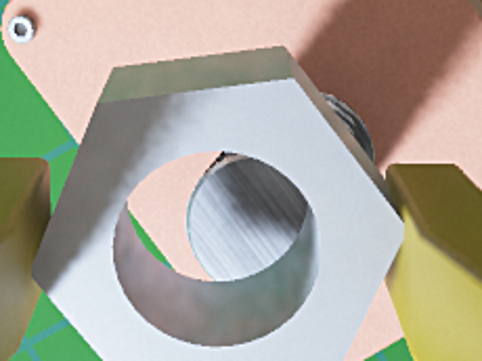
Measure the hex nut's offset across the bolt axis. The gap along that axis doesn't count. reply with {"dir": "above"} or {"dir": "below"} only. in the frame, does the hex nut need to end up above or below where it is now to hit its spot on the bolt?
{"dir": "below"}
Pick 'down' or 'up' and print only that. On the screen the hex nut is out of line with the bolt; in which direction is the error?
up
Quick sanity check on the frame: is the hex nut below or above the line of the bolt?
Above
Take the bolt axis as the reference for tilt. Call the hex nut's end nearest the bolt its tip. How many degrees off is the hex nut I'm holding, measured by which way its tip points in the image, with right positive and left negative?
-14°
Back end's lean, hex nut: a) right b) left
a
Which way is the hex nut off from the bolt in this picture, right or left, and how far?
Left, 4 mm
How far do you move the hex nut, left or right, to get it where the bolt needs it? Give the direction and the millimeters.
4 mm right
